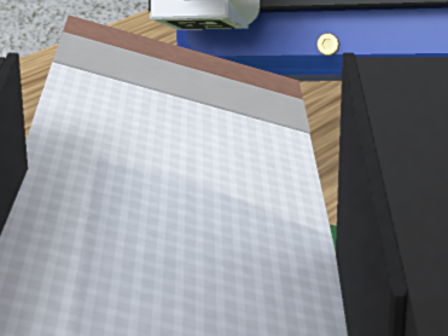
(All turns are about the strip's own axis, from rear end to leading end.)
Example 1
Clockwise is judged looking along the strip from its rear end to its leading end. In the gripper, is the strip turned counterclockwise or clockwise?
clockwise
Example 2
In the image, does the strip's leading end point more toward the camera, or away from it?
away
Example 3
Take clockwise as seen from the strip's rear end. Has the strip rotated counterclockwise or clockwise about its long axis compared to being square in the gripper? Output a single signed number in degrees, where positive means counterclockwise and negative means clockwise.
-18
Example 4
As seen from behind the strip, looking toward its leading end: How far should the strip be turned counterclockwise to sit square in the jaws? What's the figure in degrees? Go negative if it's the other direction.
+18
